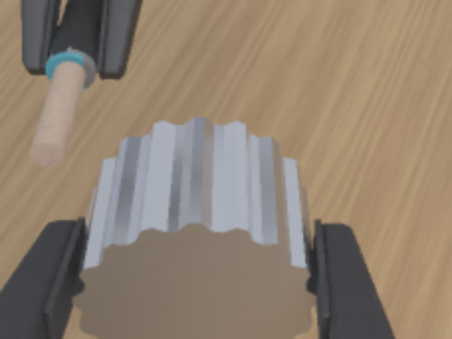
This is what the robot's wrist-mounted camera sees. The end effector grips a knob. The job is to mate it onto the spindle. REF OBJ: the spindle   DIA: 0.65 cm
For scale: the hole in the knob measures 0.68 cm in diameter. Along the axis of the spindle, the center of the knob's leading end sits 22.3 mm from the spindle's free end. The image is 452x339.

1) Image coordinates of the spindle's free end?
(47, 154)
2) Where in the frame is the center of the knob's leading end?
(200, 197)
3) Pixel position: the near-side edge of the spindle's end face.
(48, 142)
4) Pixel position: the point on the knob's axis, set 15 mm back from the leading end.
(197, 276)
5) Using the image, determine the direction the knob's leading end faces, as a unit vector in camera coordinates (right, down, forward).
[-0.03, -0.56, 0.83]
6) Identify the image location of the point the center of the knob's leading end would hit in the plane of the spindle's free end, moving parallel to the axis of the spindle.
(207, 102)
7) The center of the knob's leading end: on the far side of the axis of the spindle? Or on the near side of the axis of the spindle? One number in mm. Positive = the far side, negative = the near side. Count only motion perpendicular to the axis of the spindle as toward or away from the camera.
-19.2
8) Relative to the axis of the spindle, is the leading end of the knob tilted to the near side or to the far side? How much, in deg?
2.4 degrees to the far side
